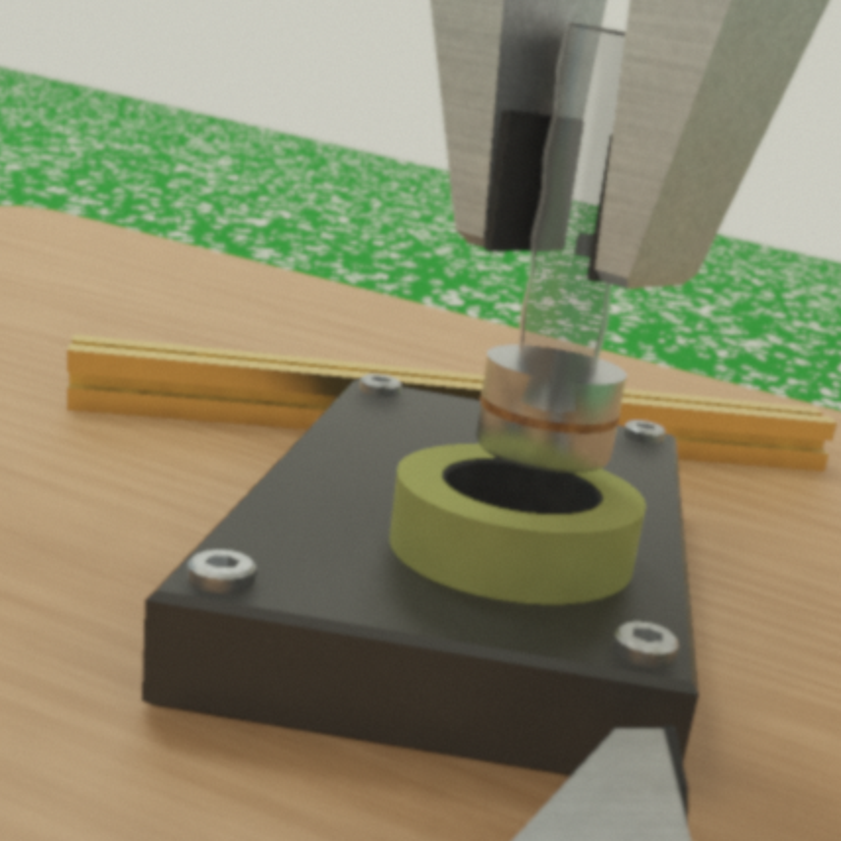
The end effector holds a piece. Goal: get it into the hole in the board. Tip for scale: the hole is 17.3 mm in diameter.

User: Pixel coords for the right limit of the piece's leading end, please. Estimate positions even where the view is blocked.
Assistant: (607, 461)

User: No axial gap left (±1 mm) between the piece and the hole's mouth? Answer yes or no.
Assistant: no

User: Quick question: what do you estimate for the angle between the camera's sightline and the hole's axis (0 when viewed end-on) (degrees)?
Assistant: 71°

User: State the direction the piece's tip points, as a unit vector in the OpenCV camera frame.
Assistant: [-0.17, 0.91, 0.38]

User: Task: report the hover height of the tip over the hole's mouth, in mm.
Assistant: 3.4 mm

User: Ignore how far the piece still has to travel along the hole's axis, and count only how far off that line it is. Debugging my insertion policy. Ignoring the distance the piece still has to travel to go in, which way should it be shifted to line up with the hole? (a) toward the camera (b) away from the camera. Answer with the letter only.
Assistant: a

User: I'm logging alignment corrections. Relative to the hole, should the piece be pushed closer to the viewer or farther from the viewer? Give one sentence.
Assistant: It should be pushed closer to the viewer.

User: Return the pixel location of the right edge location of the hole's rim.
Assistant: (599, 497)

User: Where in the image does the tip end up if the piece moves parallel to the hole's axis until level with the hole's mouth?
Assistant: (538, 478)

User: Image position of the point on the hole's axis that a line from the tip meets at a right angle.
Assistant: (527, 456)

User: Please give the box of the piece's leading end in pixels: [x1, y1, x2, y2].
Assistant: [478, 430, 606, 472]

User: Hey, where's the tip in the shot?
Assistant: (543, 450)
